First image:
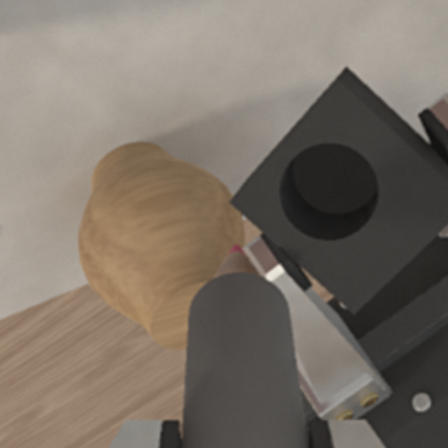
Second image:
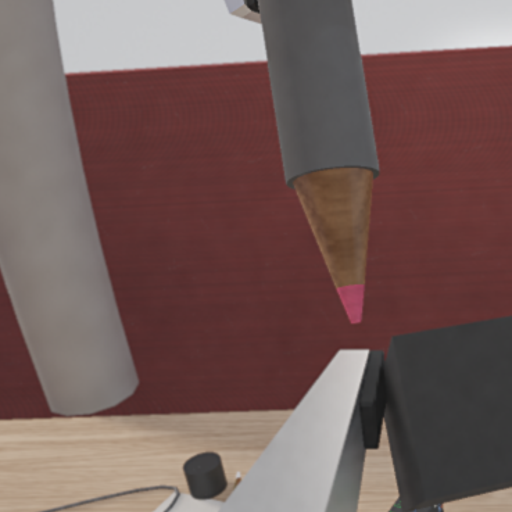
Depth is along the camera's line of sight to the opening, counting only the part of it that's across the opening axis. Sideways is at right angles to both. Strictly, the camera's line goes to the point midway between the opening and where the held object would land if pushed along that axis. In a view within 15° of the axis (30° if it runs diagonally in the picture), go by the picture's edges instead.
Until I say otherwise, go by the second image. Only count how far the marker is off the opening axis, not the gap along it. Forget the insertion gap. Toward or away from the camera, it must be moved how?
Toward the camera
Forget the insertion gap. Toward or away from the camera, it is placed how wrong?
Too far away from the camera
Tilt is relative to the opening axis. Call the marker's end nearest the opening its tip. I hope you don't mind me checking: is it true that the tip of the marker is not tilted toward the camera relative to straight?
Yes
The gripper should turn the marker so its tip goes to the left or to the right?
So the tip goes to the right.
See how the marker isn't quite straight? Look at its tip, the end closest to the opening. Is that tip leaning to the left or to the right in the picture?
Left
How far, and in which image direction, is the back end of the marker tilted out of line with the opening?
3° to the right
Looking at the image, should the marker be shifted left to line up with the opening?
No
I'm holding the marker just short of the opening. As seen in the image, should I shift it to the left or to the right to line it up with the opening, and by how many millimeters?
To the right, 18.8 mm
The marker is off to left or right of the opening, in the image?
Left
